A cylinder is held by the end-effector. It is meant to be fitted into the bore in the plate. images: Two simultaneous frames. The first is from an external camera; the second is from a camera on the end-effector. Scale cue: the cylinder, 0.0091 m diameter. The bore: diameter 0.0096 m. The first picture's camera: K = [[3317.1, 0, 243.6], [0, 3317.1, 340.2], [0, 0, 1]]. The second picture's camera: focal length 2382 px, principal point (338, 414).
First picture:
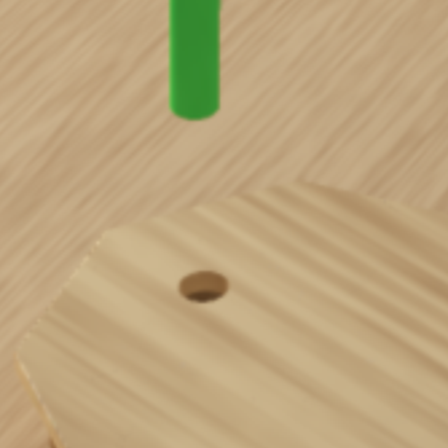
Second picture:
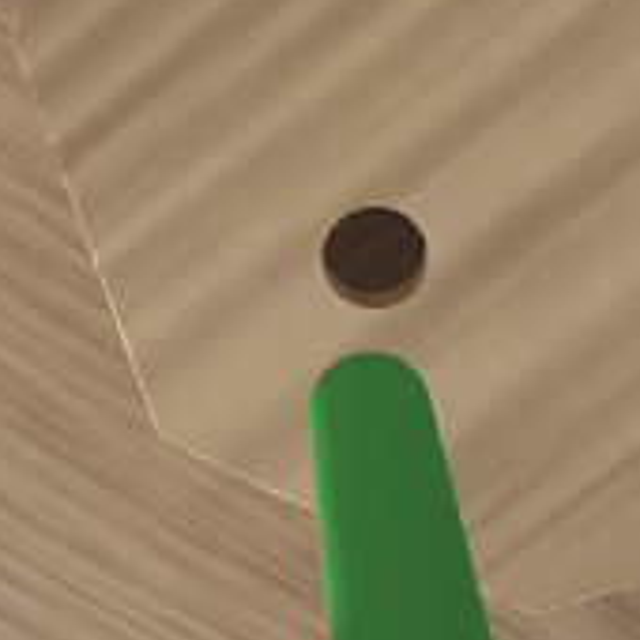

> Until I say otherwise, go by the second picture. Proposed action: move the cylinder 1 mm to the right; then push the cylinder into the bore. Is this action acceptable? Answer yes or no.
No. Tilt the cylinder's tail end 2.1° to the left and 2.3° further from the camera, pivoting on its tip. Then make that move, and slide it straight in.
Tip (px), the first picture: (194, 105)
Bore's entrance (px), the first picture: (203, 286)
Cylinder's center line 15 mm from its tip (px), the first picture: (194, 36)
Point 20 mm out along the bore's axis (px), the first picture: (199, 199)
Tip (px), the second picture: (369, 410)
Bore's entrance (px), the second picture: (375, 258)
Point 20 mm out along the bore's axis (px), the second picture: (380, 328)
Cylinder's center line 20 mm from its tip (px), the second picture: (385, 503)
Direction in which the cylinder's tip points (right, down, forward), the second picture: [-0.04, -0.31, 0.95]
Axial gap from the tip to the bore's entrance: 40 mm
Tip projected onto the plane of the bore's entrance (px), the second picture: (361, 256)
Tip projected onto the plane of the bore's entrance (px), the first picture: (204, 282)

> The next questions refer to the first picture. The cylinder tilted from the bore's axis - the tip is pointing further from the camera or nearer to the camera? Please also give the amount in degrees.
1.9° further

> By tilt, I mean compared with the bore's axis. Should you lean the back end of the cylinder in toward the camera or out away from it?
away
